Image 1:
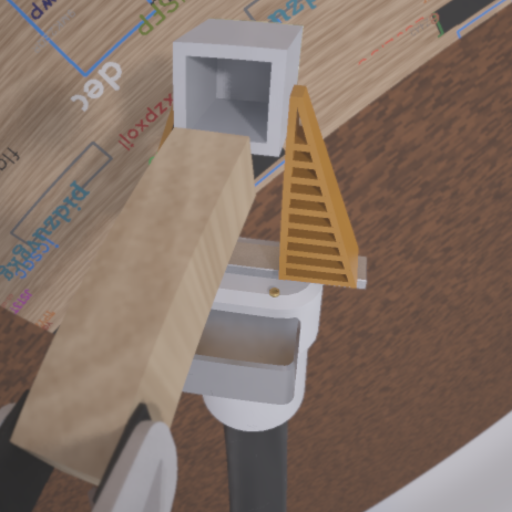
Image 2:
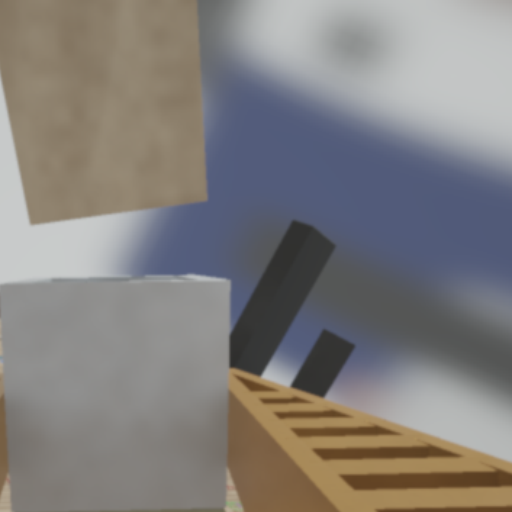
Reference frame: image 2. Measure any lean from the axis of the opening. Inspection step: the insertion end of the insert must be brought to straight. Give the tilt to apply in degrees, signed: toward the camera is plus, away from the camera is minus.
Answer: 15°
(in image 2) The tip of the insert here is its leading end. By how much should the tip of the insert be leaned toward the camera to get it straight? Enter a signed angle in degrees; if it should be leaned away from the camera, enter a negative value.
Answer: 15°
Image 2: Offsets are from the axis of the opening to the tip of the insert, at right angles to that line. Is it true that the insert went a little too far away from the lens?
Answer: No
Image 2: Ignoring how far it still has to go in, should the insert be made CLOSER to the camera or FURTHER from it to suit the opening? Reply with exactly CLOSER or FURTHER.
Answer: FURTHER
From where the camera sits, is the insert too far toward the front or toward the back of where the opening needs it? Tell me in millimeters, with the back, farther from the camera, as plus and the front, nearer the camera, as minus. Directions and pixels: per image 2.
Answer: -15.9 mm
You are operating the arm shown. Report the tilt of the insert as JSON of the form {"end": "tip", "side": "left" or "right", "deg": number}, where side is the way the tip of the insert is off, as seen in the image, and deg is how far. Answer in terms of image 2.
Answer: {"end": "tip", "side": "right", "deg": 6}
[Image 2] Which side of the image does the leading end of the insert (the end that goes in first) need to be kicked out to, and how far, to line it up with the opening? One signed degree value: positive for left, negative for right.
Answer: 6°
